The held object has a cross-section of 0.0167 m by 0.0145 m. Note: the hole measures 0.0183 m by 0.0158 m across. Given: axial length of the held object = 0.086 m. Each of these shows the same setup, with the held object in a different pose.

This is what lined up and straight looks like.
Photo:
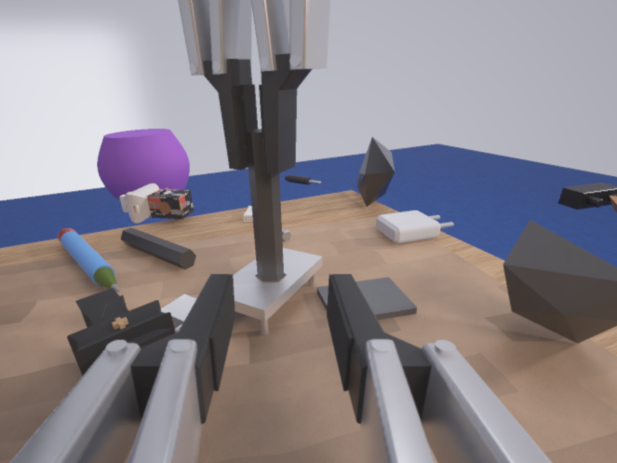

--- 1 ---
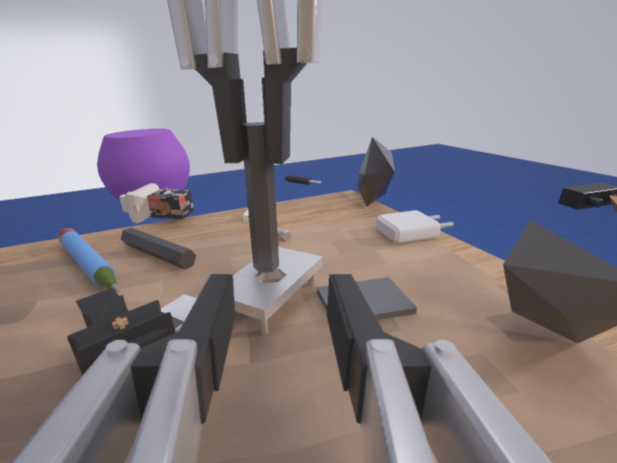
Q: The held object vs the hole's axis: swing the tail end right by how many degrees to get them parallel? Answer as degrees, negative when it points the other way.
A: 0

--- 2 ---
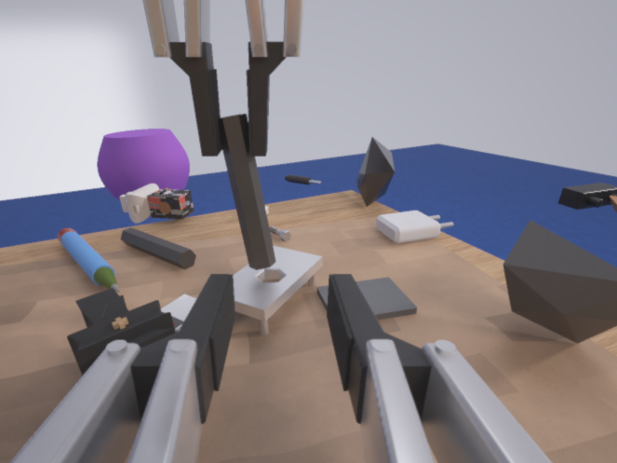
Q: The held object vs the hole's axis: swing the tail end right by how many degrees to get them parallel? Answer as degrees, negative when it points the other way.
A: 7

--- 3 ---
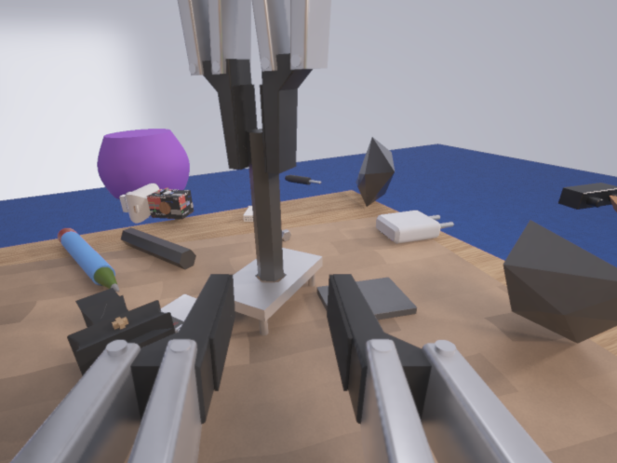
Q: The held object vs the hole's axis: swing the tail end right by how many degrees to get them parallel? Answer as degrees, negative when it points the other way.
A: 0

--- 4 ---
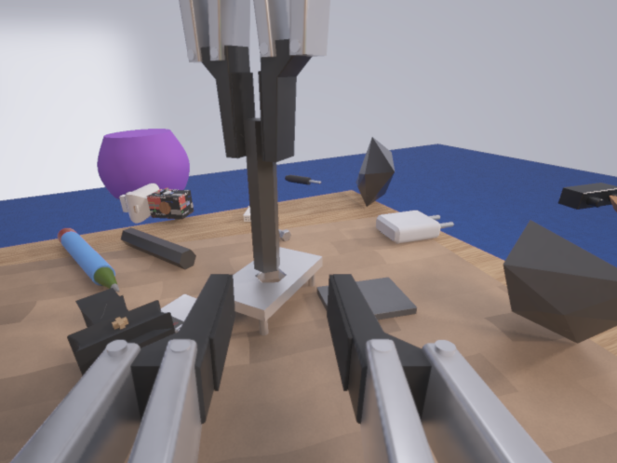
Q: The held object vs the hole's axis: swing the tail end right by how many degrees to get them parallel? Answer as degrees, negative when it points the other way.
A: -1

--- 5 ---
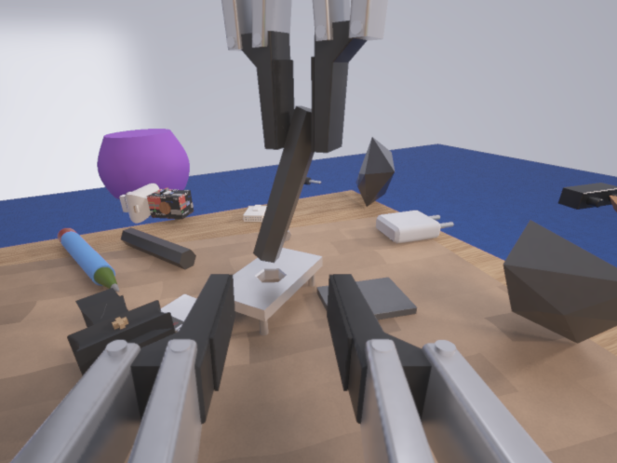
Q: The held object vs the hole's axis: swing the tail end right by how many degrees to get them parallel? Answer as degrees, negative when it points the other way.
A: -19

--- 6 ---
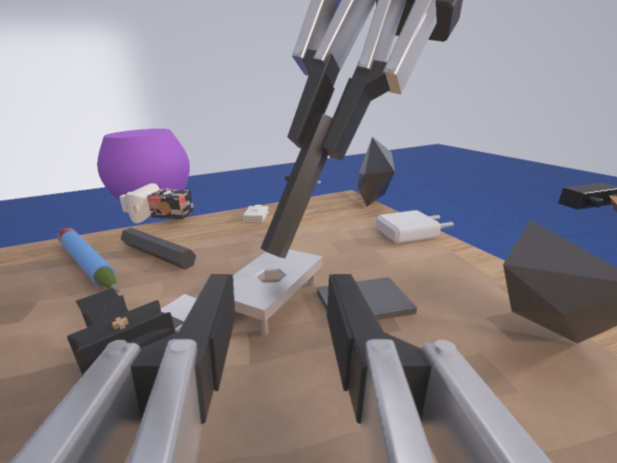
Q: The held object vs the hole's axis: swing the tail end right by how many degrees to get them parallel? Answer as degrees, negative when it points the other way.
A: -26
